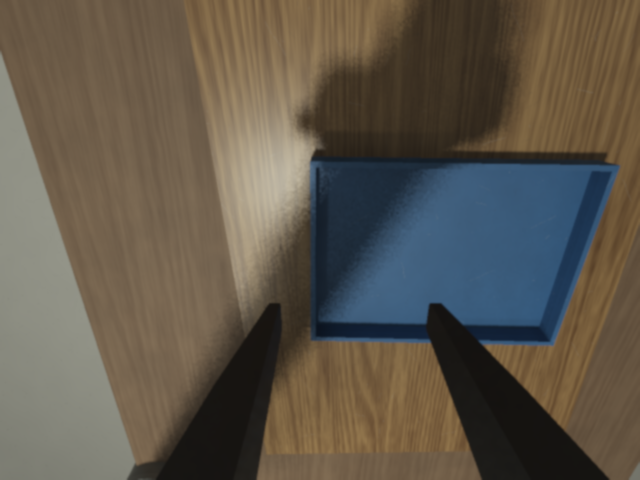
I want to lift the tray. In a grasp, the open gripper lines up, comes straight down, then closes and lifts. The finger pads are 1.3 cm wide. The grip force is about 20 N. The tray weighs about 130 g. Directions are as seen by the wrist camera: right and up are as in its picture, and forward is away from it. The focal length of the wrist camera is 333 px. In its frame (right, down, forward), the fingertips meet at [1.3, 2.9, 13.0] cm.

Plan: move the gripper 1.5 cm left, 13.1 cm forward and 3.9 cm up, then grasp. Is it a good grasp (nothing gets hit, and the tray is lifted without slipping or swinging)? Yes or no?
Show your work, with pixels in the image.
Open fingertips: [281, 227] and [354, 227]
Their height above the table: 0.5 cm
Way in: clear.
The fingers overlap it by 1.5 cm from their tips.
Width at the pads: 0.3 cm
Once gripped, the pads press on it head-on.
Weight: about 130 g
Center of mass: [439, 255], 10.4 cm horizontally from the middle of where it's gripped
The pads can hold that.
Answer: Yes

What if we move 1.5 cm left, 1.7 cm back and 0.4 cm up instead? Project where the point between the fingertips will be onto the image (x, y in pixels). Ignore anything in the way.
[316, 314]

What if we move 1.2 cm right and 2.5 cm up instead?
[384, 250]

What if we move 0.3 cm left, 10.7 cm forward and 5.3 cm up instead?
[334, 206]

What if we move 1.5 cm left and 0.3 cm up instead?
[316, 308]
